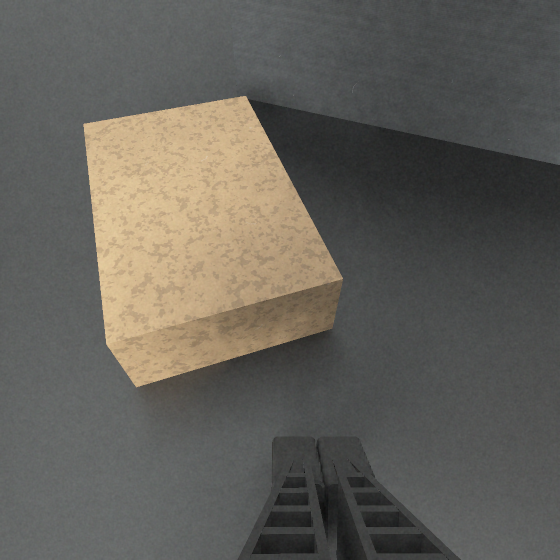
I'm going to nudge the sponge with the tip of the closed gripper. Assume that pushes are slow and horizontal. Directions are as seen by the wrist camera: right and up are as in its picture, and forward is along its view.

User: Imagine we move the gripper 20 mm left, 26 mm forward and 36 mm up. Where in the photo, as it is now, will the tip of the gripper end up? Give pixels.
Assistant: [246, 312]

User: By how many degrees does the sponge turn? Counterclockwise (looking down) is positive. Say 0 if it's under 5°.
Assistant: 0
